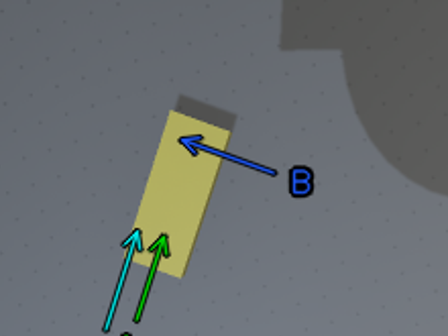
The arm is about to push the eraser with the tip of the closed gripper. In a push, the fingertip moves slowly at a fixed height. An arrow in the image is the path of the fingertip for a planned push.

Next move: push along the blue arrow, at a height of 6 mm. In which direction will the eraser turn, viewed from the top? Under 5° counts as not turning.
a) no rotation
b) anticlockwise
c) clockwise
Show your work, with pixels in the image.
The push goes from (274, 173) to (182, 139).
In the image, it goes mostly left.
The center of mass is at (178, 195).
The push's line passes above the center of mass.
Pushing left, above the center of mass, turns it counterclockwise.
Answer: b
